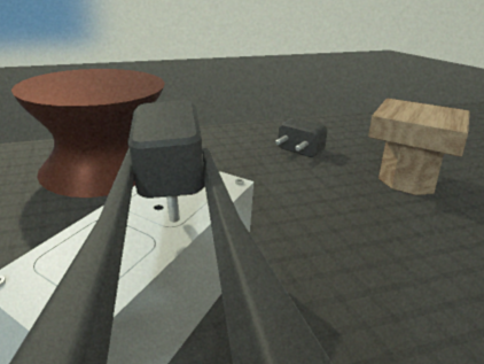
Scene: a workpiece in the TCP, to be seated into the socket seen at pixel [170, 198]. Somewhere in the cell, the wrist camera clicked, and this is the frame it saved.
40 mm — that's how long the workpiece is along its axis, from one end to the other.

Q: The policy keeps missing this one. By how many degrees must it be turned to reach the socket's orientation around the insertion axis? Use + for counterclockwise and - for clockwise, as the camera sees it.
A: -36°
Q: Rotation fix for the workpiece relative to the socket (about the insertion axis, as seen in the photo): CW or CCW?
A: CW
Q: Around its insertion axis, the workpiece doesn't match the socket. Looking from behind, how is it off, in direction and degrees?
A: Counter-clockwise by 36°
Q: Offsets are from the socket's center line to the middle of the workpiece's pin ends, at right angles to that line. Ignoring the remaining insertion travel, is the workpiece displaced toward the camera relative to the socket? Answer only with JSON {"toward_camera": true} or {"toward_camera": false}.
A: {"toward_camera": true}
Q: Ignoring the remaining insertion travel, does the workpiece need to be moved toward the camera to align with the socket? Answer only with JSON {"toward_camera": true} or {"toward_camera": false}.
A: {"toward_camera": false}
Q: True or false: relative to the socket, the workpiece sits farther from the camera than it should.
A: False
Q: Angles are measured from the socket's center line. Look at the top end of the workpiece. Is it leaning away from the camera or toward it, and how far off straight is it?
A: Toward the camera, 6 degrees
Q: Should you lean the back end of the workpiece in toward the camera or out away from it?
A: away
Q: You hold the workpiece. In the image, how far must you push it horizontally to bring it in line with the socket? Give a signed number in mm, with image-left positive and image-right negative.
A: +2 mm
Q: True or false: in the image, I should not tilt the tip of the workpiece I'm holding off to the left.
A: False
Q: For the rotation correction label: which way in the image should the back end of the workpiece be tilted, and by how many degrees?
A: Right, 6°
